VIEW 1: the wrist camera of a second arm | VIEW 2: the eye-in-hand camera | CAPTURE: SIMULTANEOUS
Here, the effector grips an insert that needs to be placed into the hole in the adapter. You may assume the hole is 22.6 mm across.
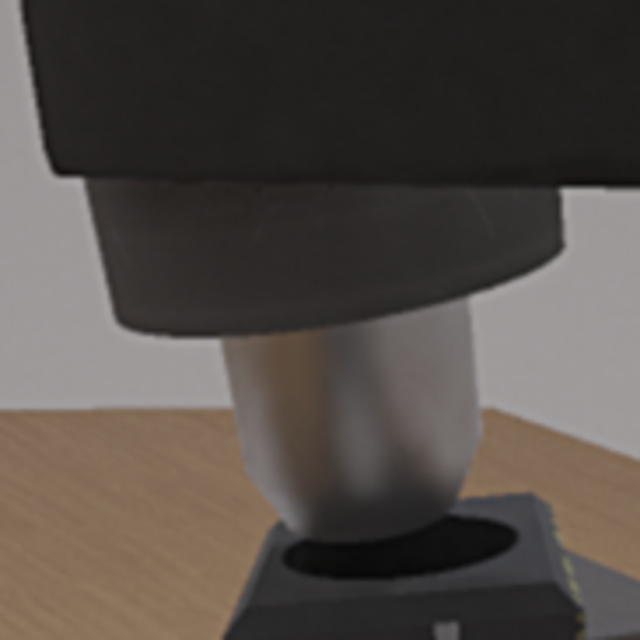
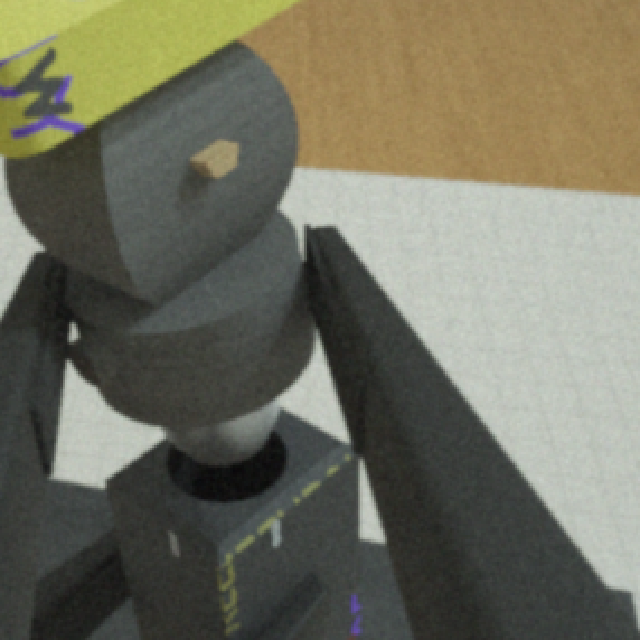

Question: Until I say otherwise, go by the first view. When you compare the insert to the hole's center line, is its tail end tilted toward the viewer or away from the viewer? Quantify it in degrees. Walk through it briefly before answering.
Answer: If it were straight, the insert would be seen about 77° from end-on
It's seen about 71° from end-on
Its tail end leans 77 - 71 = 6° toward the viewer, so its tip points away from the viewer
=> Toward, 6°
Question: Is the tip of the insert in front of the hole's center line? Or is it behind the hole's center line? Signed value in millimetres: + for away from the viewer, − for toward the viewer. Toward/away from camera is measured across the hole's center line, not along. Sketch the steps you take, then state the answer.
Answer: The first view: tip at [372, 509], hole at [399, 545]
The second view: tip at [225, 433], hole at [226, 457]
Let g be the gap along the axis, d the offset away from the first view's camera, and s the offset to the right in the first view
s ≈ -2.3 mm
In the first view it looks 3.5 mm out along the axis: 0.97 g + 0.25 d = 3.5
In the second view it looks 0.3 mm across the axis (right is positive): 0.72 d + 0.7 s = 0.3
Solving: g = 2.9 mm, d = 2.7 mm
=> 2.7
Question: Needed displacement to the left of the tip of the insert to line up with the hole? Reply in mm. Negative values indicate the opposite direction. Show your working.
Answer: Tip at [372, 509], hole at [399, 545]
Gap along the axis ≈ 3.0 mm
Pushed straight in, it lands at [375, 540]
Its miss has a component of 23.8 px to the left
Scale that way ≈ 10.53 px/mm
Offset = 23.8 / 10.53 = 2.3 mm
=> -2.3
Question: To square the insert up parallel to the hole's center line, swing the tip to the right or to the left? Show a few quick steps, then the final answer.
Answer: Tip at [372, 509]
20 mm back along its center line: [338, 284]
If it were straight, that would be at [350, 279]
The difference has a component of 11.9 px to the left
At about 11.48 px/mm, that's 11.9 / 11.48 = 1.0 mm
Its tail end leans asin(1.0 / 20) = 3° that way, so its tip points to the right
=> Left
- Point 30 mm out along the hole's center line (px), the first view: [368, 187]
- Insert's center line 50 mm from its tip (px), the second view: [163, 203]
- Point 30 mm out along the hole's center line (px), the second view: [211, 325]
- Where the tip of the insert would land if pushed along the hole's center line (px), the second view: [226, 444]
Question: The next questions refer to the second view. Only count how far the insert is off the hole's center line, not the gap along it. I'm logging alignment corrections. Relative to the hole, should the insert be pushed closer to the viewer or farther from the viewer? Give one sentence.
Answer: It should be pushed closer to the viewer.
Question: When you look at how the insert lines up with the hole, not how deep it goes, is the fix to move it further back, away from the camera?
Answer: No
